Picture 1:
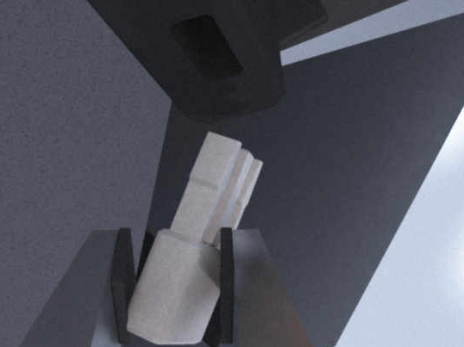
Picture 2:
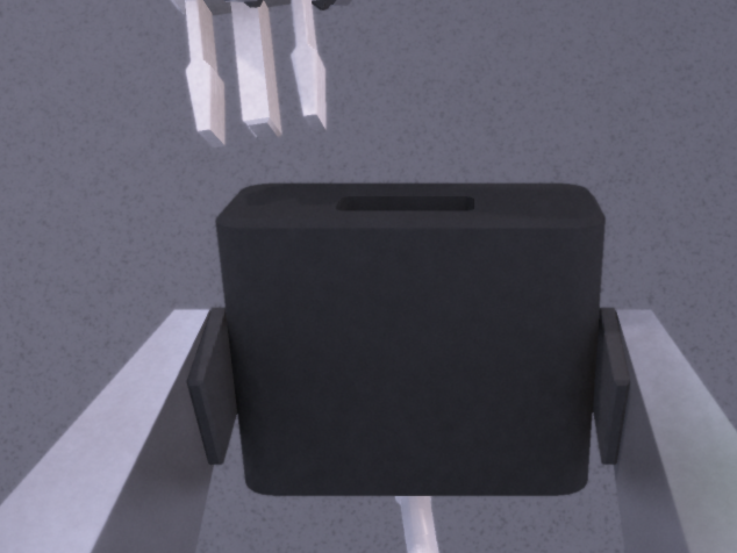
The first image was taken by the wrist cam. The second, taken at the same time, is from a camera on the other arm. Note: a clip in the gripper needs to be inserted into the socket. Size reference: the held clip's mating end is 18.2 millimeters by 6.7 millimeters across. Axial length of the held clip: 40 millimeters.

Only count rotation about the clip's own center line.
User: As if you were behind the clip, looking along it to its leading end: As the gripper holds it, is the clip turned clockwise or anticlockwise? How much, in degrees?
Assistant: Anticlockwise, 22°
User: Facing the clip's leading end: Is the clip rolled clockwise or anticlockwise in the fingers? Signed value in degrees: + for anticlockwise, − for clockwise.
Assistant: -22
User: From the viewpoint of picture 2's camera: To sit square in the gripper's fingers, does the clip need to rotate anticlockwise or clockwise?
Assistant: Anticlockwise
